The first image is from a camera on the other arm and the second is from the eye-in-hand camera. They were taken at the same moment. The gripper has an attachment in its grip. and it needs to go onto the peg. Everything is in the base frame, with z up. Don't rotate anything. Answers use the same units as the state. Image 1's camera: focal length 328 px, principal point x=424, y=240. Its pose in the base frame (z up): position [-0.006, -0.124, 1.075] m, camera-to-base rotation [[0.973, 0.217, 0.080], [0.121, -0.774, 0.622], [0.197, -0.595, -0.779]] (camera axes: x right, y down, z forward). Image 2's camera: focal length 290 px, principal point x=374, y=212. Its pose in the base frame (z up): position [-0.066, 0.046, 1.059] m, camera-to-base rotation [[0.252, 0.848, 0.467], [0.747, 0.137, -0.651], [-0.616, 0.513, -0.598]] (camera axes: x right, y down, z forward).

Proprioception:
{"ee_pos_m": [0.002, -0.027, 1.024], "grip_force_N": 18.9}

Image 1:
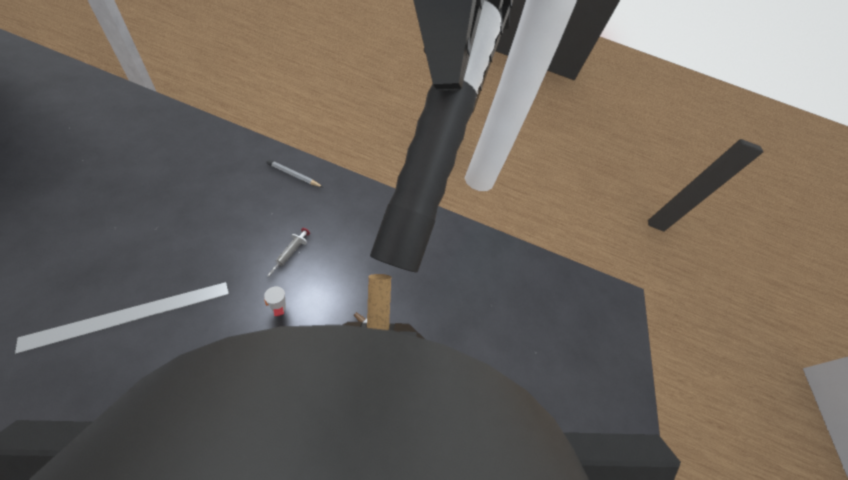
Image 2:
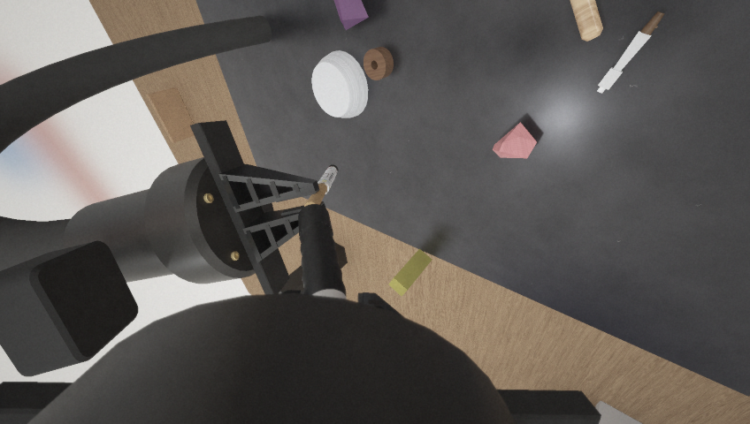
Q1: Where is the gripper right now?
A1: [0.002, -0.027, 1.024]
